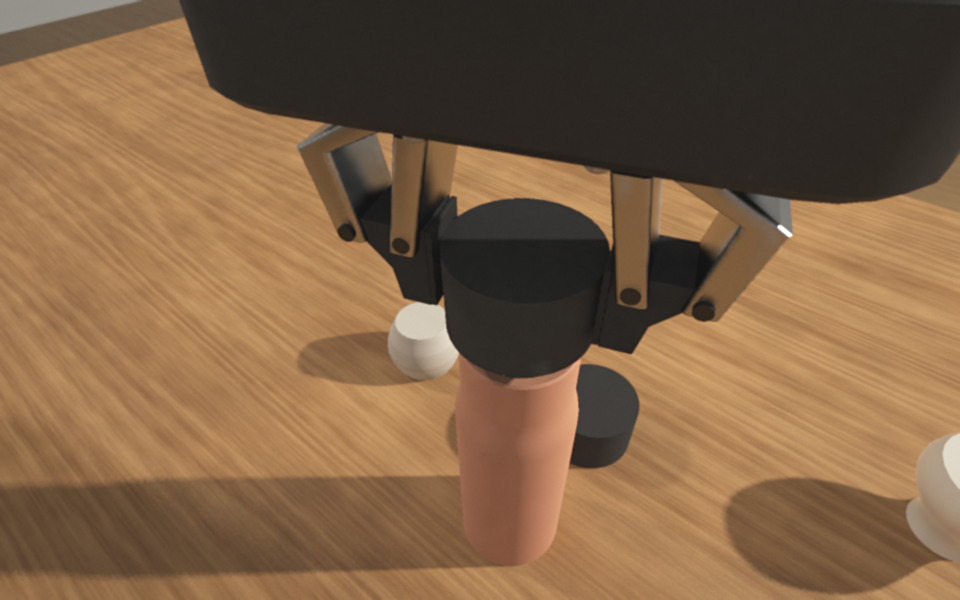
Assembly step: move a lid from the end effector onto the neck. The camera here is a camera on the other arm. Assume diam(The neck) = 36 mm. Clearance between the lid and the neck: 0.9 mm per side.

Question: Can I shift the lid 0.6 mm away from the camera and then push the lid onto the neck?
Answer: Yes. It's already straight, so go ahead.
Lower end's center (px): (520, 319)
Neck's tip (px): (520, 338)
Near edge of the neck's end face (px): (517, 385)
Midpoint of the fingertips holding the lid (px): (520, 303)
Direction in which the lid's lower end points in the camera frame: [0.01, 0.72, 0.69]
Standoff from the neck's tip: 8.3 mm
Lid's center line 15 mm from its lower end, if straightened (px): (522, 278)
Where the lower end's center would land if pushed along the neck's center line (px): (519, 339)
